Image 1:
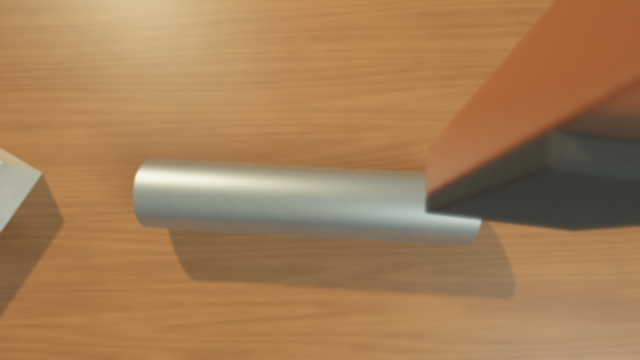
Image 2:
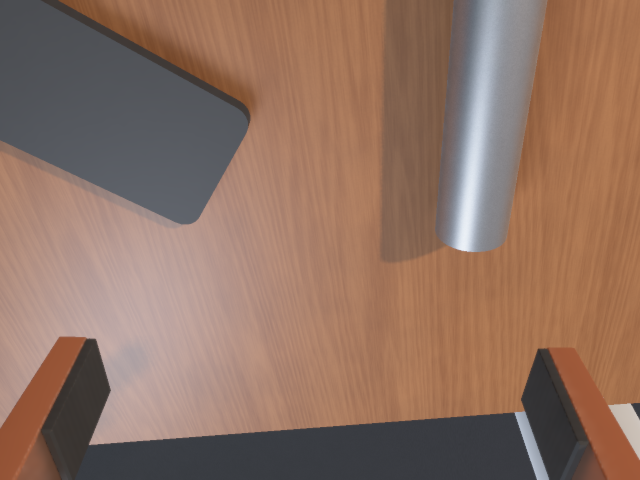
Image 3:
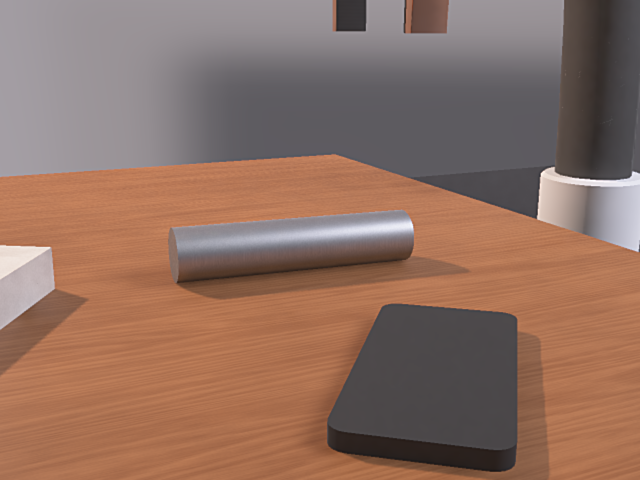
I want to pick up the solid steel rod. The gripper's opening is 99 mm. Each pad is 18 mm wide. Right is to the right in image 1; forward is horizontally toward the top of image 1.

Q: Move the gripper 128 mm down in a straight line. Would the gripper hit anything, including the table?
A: Yes.
